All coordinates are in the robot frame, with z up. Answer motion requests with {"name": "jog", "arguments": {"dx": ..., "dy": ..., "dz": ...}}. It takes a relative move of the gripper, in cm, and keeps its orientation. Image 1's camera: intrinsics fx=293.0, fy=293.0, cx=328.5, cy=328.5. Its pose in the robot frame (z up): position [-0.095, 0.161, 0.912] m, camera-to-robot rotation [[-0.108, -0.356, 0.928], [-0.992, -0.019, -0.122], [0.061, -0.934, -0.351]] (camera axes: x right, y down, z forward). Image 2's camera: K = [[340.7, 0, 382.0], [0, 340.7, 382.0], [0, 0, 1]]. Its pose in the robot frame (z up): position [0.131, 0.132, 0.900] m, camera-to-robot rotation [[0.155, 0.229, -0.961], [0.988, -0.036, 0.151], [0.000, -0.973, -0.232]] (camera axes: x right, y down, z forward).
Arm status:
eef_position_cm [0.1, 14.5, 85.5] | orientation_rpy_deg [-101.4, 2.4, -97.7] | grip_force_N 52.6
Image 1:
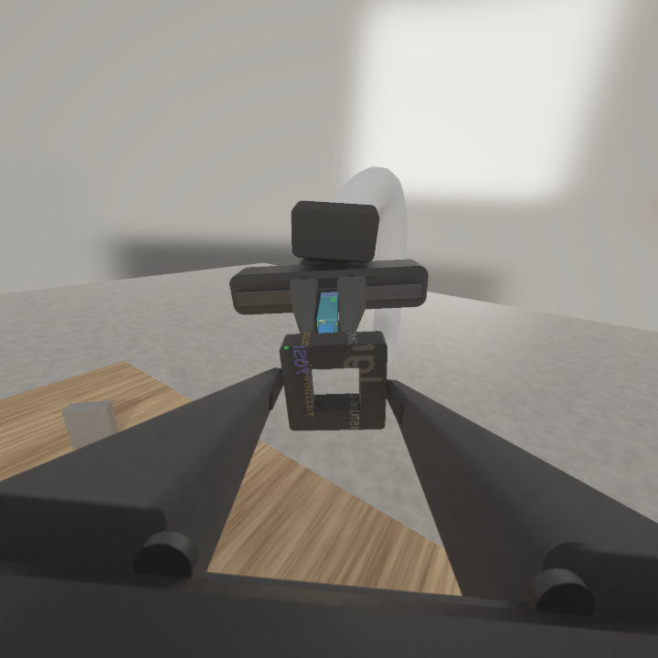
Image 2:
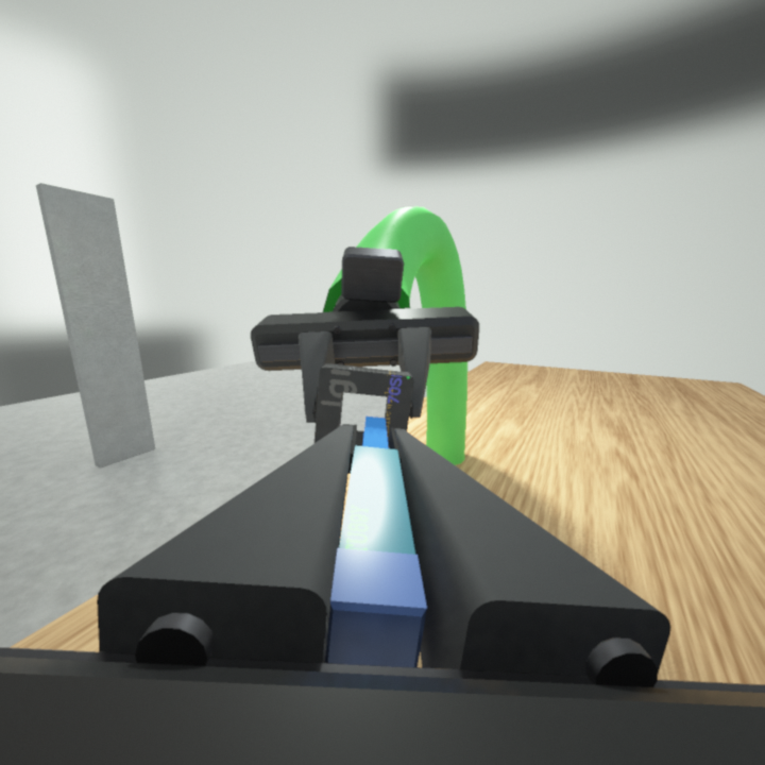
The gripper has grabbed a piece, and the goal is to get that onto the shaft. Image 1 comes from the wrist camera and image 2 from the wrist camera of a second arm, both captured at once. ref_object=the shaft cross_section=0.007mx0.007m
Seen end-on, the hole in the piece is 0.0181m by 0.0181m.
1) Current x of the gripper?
0.1
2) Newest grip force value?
52.6 N
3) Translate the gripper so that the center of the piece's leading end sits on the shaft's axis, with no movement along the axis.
{"name": "jog", "arguments": {"dx": 0.1, "dy": 0.5, "dz": -0.1}}
